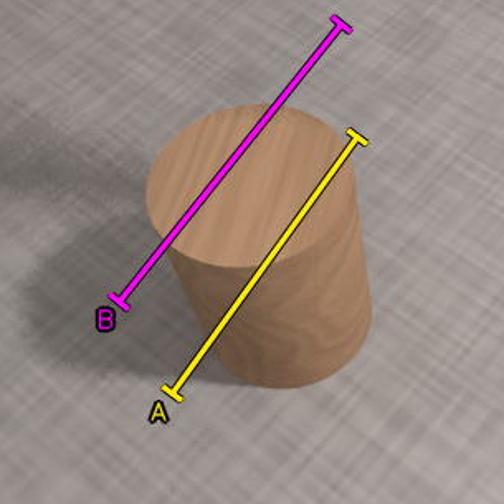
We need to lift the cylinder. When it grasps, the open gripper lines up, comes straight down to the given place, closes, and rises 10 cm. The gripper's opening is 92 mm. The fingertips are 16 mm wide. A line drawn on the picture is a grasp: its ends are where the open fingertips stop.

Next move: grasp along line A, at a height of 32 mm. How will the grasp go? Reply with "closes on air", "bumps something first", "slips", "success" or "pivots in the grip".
success
